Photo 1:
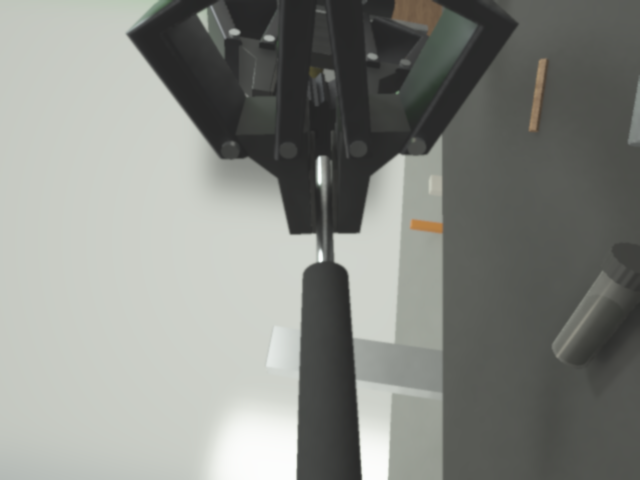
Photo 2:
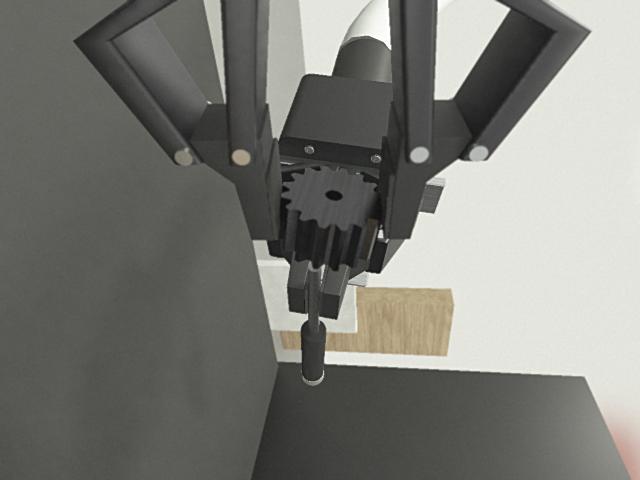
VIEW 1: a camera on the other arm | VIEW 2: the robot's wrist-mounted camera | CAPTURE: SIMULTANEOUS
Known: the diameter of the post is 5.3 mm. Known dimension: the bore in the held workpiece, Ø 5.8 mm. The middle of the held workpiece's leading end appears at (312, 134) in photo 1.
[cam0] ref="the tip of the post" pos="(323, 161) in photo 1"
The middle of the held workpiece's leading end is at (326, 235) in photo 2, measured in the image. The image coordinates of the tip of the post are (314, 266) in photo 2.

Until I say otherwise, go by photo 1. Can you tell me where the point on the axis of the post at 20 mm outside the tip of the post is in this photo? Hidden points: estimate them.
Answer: (323, 134)
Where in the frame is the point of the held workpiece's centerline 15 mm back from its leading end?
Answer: (310, 110)
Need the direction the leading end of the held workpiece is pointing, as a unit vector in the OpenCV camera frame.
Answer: [0.08, 0.82, -0.57]
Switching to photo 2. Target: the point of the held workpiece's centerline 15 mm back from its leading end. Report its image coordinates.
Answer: (332, 201)
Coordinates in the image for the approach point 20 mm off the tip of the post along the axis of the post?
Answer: (315, 234)
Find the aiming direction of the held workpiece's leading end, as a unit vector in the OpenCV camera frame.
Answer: [-0.12, 0.74, 0.66]
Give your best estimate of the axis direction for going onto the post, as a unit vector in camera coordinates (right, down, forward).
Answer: [-0.02, 0.61, 0.79]
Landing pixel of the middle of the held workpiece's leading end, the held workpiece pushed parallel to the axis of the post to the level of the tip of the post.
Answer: (325, 268)
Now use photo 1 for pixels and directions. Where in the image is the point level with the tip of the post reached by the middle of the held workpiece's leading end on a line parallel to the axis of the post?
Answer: (312, 162)
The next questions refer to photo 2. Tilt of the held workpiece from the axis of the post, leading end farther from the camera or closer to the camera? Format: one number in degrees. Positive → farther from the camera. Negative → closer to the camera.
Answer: -11
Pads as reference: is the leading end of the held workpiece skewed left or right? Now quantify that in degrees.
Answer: left, 8°
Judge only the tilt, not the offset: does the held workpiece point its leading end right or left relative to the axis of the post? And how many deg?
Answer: left, 6°
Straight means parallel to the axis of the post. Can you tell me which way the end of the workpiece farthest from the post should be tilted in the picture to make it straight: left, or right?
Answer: Left
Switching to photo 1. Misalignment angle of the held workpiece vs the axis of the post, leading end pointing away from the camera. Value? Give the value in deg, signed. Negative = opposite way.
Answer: 12
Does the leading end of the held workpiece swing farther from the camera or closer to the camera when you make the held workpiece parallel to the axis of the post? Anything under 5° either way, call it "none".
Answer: closer
